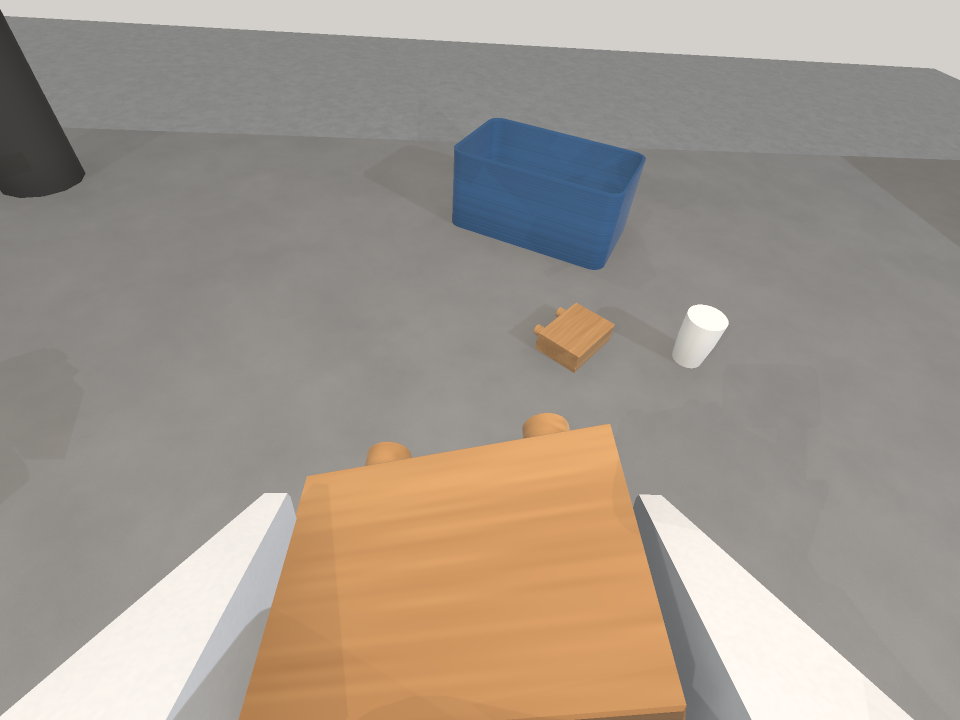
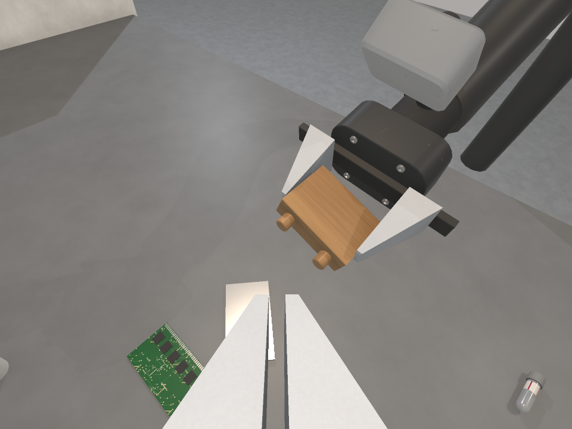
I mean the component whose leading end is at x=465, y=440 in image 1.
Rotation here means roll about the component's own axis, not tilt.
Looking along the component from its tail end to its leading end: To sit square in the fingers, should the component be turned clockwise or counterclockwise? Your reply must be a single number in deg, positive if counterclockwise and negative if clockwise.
-16.2
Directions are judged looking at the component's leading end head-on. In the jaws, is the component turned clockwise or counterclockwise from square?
Clockwise
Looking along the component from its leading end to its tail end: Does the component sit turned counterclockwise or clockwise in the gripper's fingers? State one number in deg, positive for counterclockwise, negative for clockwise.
-16.2
